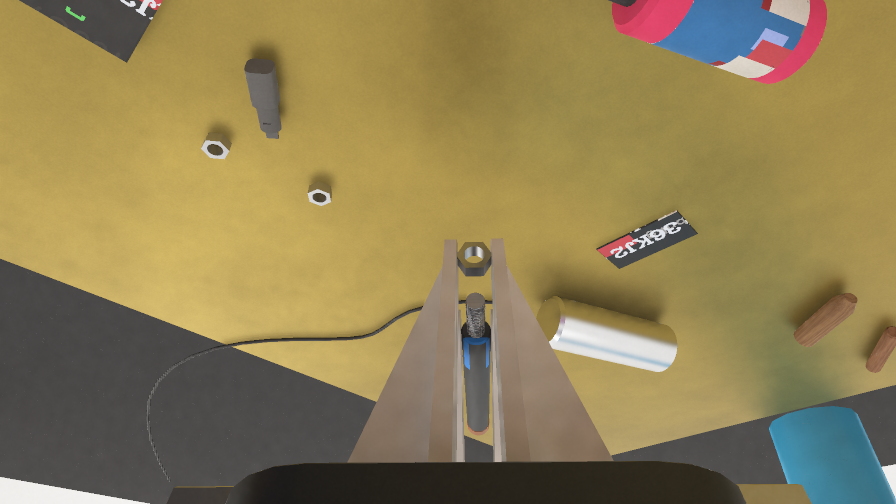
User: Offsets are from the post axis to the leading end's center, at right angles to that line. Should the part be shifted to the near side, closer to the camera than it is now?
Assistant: Yes
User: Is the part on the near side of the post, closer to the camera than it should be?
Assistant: No
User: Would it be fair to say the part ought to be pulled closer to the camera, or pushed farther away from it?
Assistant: pulled
